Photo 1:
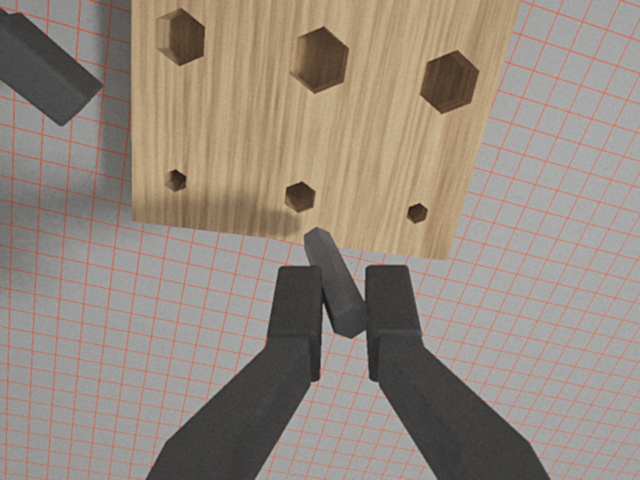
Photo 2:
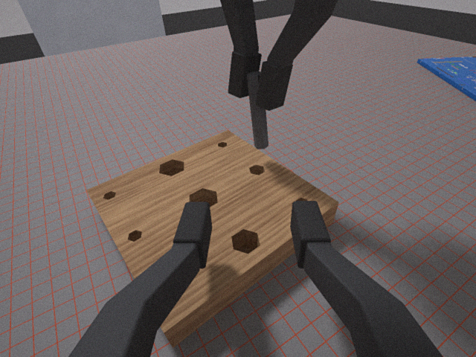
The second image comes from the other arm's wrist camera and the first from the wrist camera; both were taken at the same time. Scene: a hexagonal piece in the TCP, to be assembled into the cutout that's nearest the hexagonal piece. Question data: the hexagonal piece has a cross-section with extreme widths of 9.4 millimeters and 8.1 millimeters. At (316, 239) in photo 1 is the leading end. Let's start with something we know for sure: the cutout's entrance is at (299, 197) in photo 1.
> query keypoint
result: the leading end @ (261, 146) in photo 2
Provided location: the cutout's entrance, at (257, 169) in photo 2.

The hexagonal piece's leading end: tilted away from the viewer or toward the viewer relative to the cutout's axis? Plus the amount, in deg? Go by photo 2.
6.0 deg toward
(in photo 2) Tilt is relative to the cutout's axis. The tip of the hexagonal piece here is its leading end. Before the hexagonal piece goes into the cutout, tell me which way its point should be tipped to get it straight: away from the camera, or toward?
Away
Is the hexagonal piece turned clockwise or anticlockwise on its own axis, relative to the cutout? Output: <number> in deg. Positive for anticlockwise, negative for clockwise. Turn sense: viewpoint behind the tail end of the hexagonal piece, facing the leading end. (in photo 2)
10.4
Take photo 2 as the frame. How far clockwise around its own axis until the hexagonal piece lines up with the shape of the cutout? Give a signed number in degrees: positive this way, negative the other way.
10.4
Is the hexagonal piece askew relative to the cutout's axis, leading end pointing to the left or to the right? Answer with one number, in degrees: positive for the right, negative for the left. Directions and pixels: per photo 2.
5.8
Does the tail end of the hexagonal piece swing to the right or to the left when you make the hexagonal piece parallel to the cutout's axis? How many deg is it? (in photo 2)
5.8 deg right
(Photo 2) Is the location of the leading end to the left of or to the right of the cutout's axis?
Right
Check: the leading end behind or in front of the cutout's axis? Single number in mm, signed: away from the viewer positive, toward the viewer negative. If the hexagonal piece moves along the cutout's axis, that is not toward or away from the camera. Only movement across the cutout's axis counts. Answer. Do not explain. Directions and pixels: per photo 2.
11
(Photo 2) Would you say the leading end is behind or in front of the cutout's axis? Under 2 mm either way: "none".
Behind
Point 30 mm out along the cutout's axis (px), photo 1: (299, 233)
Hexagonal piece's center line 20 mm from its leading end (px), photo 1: (329, 269)
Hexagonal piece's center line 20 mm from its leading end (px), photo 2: (258, 117)
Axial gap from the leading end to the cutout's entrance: 10 mm
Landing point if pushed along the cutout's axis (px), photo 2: (261, 159)
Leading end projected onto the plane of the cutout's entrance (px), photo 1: (315, 227)
